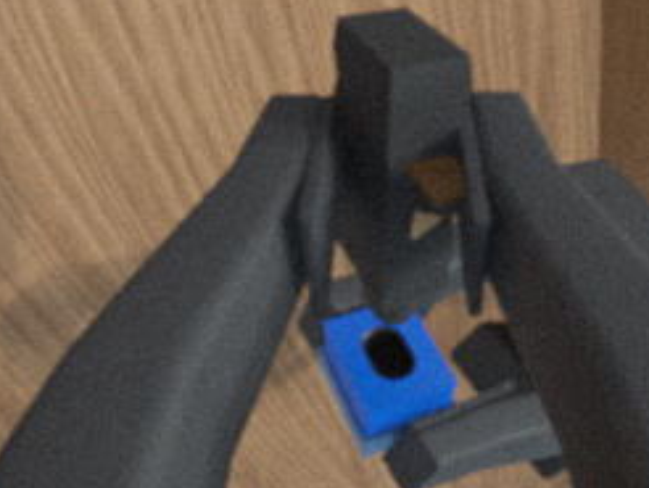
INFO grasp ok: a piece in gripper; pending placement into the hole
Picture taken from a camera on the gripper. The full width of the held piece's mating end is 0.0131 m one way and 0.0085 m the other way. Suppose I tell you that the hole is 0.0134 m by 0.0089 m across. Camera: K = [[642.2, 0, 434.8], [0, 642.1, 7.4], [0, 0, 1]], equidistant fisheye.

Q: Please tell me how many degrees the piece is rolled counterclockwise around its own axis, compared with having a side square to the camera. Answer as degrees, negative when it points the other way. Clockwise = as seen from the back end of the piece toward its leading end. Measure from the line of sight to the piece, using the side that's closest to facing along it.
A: 28

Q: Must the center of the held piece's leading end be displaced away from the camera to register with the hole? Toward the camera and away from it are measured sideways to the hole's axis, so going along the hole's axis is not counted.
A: No

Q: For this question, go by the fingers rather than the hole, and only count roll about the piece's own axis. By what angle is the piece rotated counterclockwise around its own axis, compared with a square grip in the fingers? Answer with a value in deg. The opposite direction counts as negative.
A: 27

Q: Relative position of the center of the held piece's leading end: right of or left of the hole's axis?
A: Left

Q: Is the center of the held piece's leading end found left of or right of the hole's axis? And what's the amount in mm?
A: Left, 1.0 mm

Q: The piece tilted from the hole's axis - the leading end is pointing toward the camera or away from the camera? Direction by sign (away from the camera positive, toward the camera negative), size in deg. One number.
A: -10

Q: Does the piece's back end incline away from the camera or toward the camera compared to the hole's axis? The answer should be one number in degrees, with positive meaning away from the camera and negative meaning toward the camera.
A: 10

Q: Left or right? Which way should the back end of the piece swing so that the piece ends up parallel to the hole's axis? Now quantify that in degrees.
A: Right, 2°

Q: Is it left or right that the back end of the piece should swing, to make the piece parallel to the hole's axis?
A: Right

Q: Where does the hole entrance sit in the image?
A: (388, 352)

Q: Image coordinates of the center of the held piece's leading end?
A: (388, 303)

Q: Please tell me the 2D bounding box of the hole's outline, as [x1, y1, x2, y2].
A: [364, 328, 413, 378]

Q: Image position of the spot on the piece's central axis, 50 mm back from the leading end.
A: (397, 86)

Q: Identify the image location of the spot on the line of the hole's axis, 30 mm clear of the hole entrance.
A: (395, 278)

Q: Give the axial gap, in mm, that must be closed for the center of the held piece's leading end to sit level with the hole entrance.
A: 18.7 mm

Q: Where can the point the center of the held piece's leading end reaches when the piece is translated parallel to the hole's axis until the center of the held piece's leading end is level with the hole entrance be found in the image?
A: (384, 346)
